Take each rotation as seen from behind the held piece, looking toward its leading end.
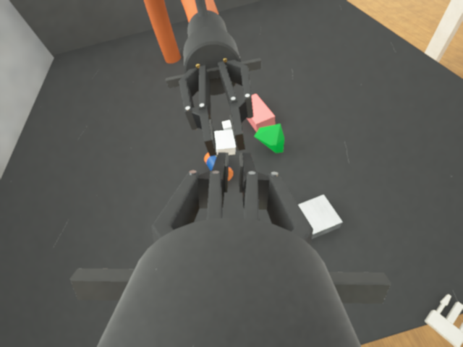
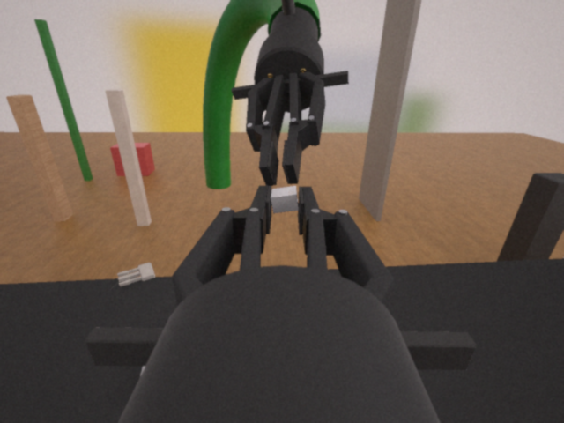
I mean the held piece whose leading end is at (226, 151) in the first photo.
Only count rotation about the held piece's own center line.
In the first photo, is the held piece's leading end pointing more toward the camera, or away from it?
toward

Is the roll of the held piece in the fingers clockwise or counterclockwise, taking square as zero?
counterclockwise
